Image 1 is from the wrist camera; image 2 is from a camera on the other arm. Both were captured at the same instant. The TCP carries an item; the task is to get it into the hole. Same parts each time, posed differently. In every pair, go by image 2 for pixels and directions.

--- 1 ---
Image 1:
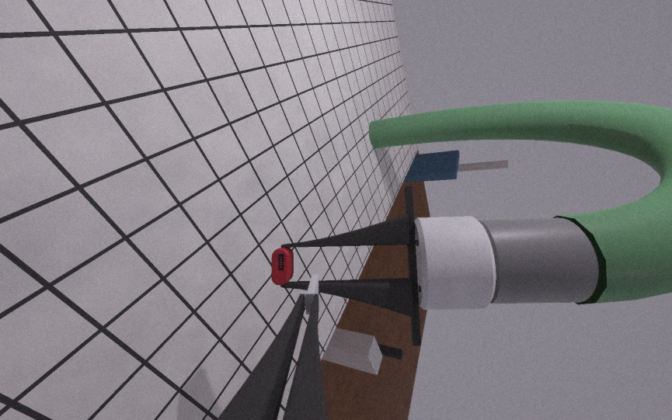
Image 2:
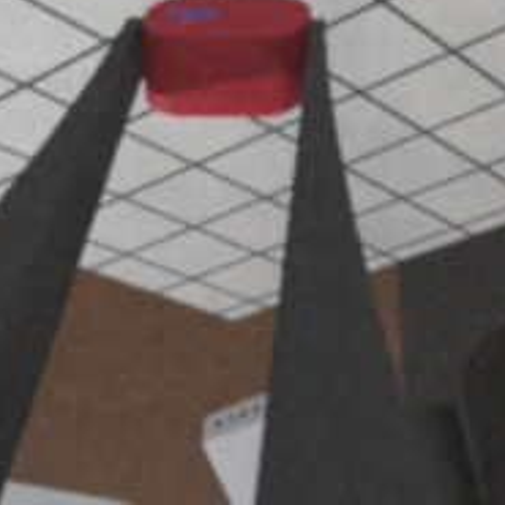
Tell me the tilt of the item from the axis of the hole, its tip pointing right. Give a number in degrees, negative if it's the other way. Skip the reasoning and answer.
-22

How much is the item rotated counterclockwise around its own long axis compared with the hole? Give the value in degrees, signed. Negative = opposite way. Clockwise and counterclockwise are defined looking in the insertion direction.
-3

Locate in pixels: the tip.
[243, 413]

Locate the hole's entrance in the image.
[209, 99]

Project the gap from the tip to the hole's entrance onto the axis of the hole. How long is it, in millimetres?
30.1 mm

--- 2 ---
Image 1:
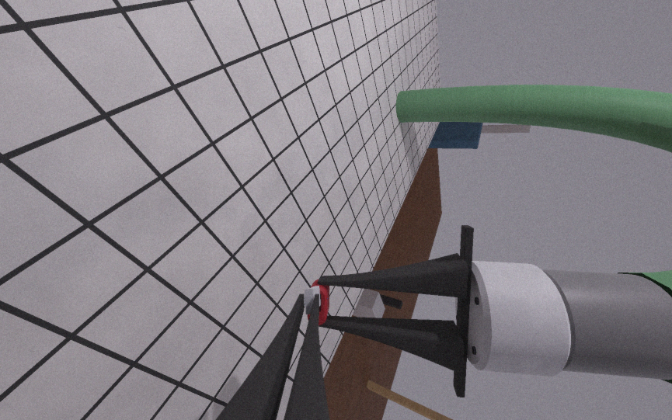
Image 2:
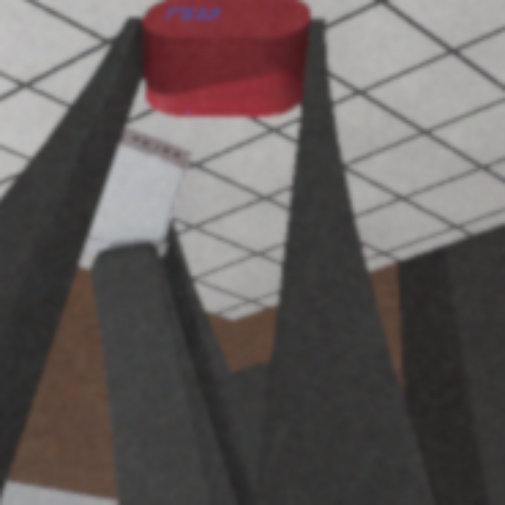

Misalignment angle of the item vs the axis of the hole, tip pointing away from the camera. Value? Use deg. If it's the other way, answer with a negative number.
-7

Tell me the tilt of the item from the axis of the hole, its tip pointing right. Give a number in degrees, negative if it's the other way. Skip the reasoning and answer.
16

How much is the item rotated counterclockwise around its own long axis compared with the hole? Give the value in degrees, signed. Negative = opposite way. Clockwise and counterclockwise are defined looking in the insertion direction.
9

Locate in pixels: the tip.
[155, 146]

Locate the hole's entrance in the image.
[209, 99]

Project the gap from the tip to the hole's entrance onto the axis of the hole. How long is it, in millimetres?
9.0 mm

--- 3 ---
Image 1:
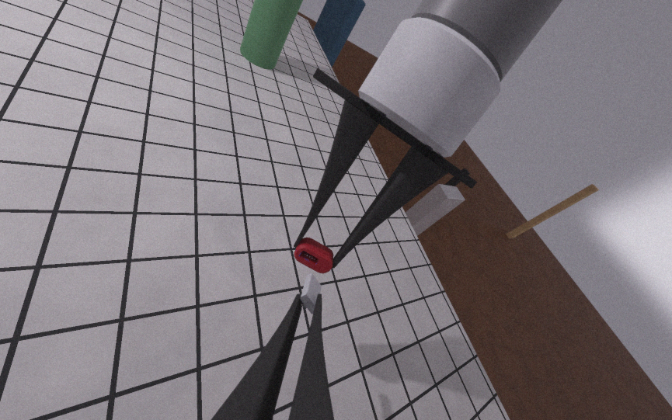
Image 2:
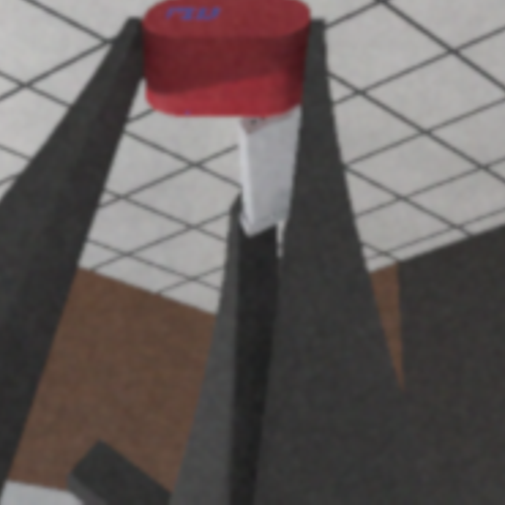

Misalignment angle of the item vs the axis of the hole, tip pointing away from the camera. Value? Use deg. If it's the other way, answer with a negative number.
-5

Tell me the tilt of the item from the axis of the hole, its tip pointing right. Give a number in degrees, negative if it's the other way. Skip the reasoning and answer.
-3

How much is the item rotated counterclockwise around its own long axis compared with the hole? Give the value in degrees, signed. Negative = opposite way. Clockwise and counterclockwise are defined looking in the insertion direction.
-28

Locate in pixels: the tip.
[273, 114]

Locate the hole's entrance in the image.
[209, 99]

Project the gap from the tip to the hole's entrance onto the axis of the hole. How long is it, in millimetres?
9.1 mm

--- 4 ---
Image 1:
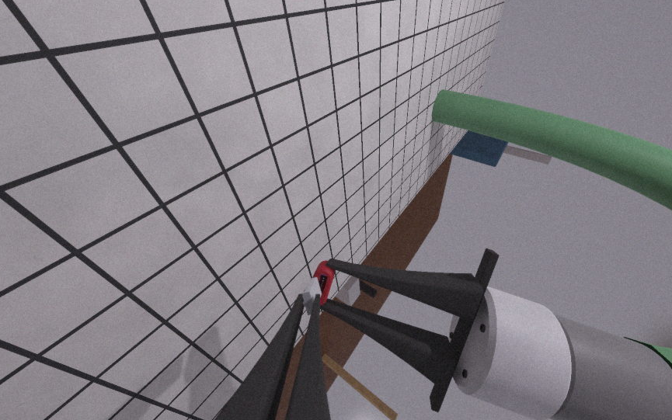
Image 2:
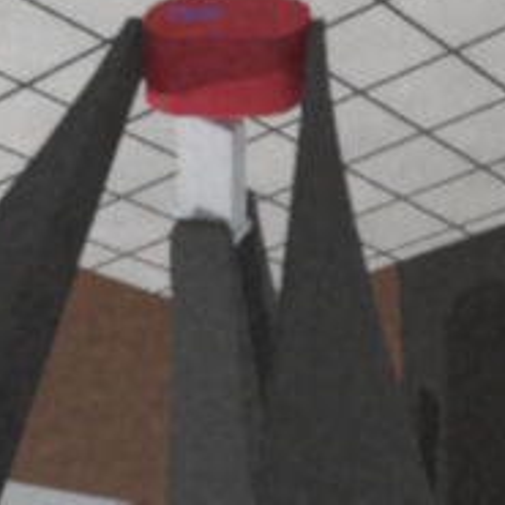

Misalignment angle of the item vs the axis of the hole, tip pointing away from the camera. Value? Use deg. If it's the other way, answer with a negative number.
-1

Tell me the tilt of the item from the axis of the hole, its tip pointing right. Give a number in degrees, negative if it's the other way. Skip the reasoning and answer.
1

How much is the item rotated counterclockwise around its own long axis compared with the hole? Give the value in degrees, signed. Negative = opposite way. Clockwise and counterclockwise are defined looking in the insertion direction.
31

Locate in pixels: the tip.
[211, 113]

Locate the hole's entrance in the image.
[209, 99]

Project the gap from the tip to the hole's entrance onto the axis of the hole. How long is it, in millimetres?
5.0 mm

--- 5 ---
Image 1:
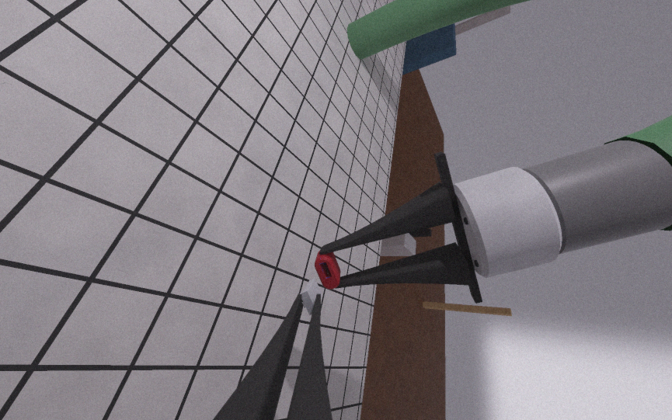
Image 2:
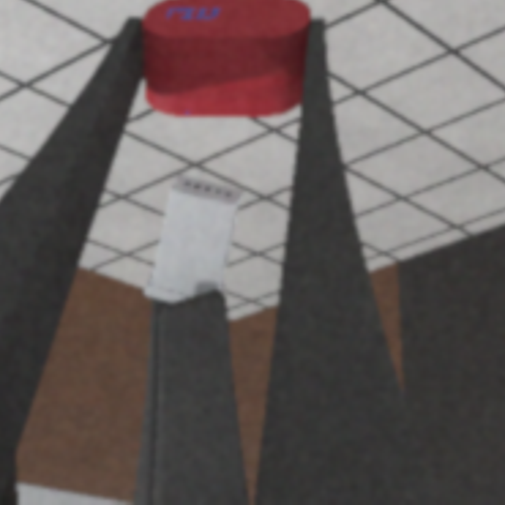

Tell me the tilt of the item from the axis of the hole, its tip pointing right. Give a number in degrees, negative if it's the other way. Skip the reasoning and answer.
12

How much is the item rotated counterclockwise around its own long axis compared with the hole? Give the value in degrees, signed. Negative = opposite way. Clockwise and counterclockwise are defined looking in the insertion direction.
5

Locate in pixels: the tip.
[207, 189]

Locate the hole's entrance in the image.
[209, 99]

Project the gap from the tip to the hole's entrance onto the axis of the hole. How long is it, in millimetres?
21.9 mm

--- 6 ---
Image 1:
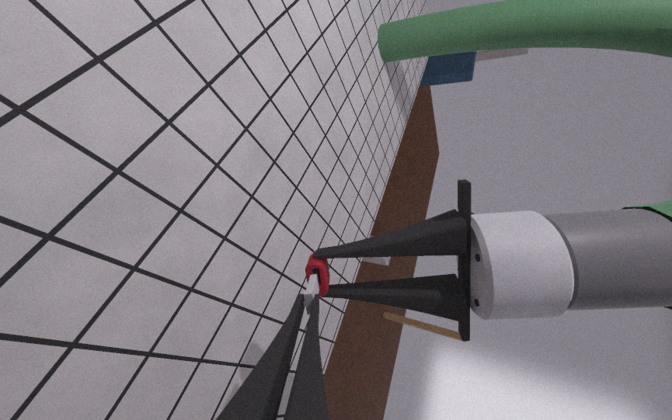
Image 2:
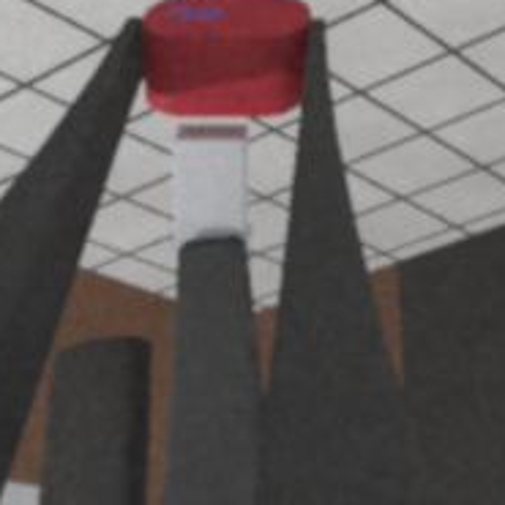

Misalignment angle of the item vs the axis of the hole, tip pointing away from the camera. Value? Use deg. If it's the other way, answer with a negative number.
0

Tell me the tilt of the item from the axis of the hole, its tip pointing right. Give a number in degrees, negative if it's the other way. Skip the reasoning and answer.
0

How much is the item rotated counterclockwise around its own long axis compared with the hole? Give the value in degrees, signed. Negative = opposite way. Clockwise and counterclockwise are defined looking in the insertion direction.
0

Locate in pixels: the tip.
[211, 130]

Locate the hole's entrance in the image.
[209, 99]

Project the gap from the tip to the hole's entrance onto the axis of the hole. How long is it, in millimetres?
6.6 mm
